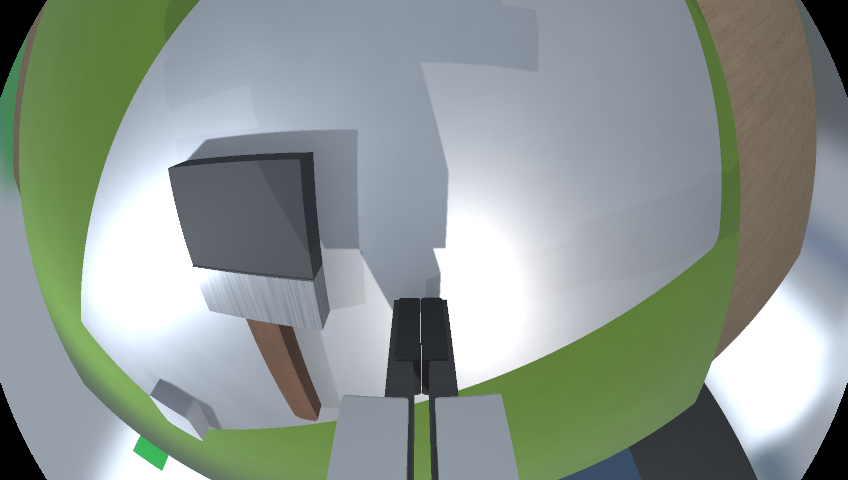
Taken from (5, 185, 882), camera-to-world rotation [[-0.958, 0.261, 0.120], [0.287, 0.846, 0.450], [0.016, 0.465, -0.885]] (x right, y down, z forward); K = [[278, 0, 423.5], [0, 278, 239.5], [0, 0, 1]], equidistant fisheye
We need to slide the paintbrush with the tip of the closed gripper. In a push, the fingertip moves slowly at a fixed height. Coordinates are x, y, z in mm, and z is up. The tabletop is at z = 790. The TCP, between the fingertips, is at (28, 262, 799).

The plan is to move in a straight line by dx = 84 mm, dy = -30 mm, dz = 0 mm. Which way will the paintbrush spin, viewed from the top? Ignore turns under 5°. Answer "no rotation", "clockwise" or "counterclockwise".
no rotation

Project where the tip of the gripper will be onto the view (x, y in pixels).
(233, 301)

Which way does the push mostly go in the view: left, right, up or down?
left
